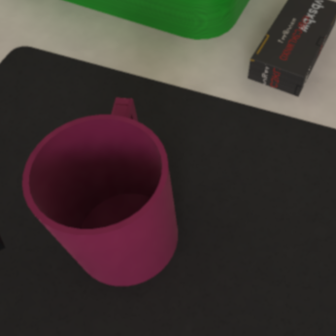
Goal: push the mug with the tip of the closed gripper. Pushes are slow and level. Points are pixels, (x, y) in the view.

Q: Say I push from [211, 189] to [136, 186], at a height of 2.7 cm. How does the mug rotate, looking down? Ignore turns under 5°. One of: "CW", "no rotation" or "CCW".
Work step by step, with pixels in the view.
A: In the view, it goes mostly left.
The center of mass is at [118, 205]. Projected to the push's height, it's at [122, 215].
The push's line passes above the center of mass.
Pushing left, above the center of mass, turns it counterclockwise.
Answer: CCW
